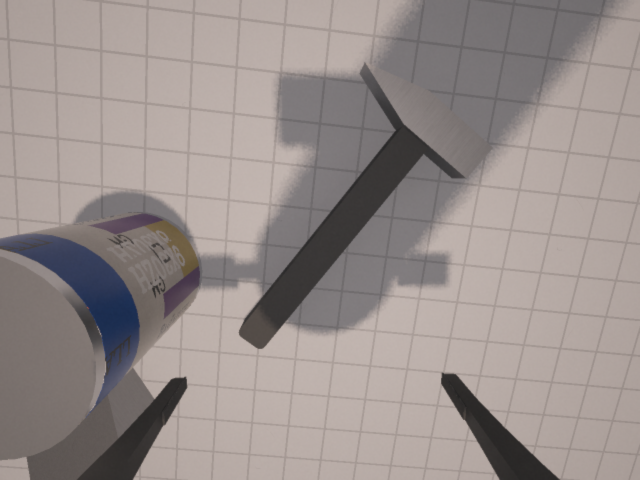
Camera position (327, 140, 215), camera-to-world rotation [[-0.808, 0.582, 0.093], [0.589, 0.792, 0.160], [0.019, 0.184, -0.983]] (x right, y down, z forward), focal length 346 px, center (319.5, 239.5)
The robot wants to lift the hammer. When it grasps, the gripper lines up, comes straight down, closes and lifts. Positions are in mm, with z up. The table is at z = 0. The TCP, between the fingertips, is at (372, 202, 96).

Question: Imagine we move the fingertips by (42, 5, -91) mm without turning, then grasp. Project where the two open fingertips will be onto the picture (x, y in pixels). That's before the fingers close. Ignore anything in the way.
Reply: (191, 340) and (339, 338)

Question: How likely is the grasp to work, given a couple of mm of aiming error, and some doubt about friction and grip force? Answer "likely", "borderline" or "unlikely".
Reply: unlikely

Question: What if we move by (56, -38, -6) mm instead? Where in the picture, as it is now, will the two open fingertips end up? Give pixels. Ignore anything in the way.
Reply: (20, 379) and (266, 376)

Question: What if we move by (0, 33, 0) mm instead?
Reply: (242, 443) and (485, 438)

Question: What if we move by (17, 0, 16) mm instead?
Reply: (129, 439) and (416, 433)

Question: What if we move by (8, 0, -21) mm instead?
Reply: (191, 362) and (409, 359)

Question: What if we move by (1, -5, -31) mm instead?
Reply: (201, 336) and (408, 333)
